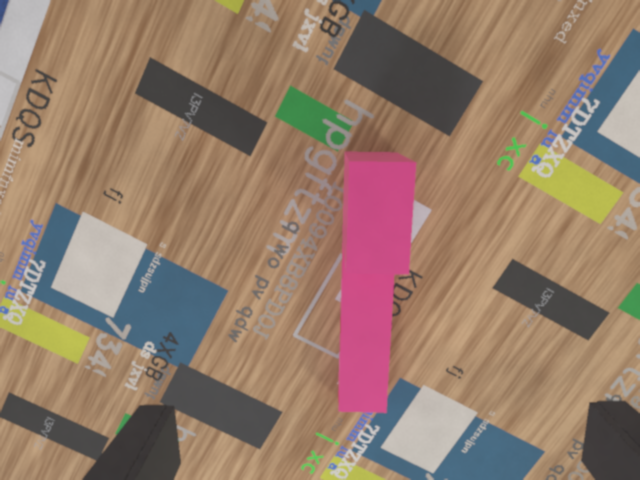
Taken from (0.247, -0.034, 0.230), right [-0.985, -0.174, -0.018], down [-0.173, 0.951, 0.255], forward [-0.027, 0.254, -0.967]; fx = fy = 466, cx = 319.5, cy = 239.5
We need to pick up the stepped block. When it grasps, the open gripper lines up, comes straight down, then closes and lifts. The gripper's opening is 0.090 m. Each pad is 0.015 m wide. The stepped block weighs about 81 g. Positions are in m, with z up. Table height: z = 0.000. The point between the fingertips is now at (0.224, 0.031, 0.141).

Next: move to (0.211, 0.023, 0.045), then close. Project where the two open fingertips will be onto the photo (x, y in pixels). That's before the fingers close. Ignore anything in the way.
(282, 272) and (498, 268)

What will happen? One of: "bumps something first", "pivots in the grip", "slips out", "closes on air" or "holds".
holds

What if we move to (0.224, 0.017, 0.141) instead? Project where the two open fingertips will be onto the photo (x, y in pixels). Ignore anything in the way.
(184, 379) and (605, 375)

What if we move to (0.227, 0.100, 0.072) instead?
(207, 465) and (430, 464)

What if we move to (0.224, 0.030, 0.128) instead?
(194, 399) and (557, 396)

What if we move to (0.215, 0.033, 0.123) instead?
(232, 403) and (579, 400)
